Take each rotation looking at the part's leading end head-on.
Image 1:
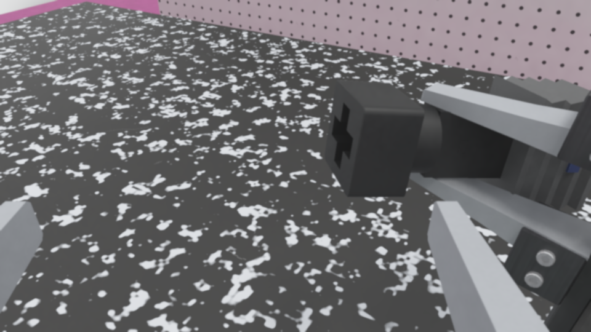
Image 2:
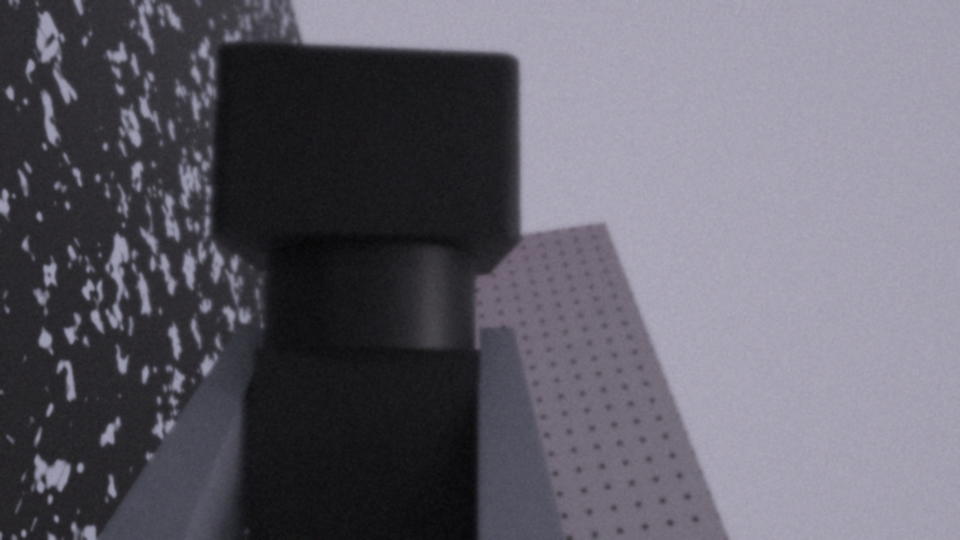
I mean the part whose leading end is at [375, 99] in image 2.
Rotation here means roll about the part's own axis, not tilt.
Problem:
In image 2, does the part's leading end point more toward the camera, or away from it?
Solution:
Away

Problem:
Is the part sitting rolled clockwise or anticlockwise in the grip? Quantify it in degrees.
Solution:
6 deg anticlockwise
